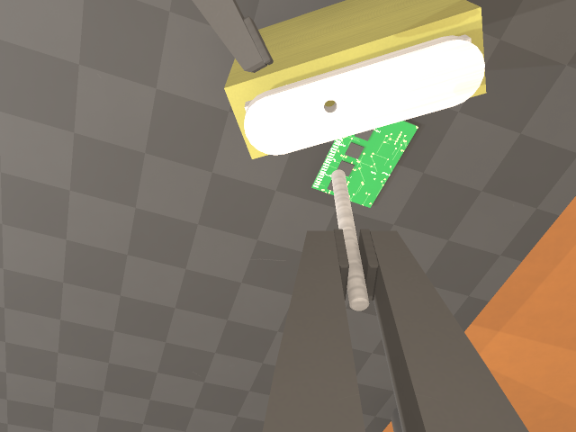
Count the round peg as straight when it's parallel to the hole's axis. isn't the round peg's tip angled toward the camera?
yes

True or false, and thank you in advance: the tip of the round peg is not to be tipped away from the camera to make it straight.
False

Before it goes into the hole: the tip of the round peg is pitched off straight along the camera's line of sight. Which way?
Toward the lens

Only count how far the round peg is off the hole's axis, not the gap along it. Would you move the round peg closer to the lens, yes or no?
Yes

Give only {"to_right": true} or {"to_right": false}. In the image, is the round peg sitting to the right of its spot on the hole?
{"to_right": false}

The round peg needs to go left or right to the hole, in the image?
Right
